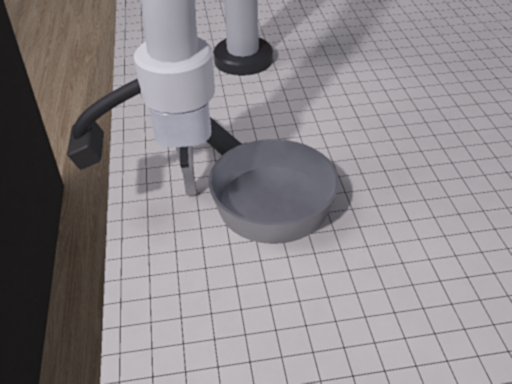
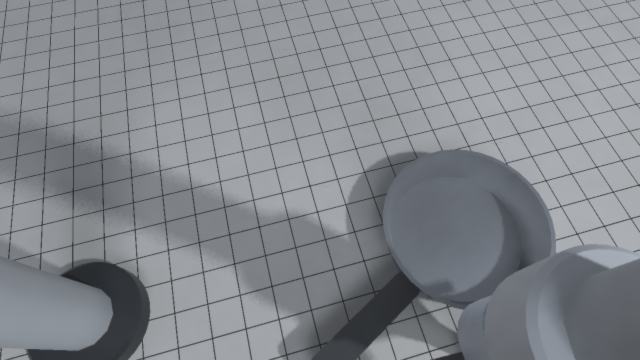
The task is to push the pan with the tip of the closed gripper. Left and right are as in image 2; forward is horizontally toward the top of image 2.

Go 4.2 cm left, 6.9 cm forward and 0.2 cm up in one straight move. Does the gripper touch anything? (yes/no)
yes
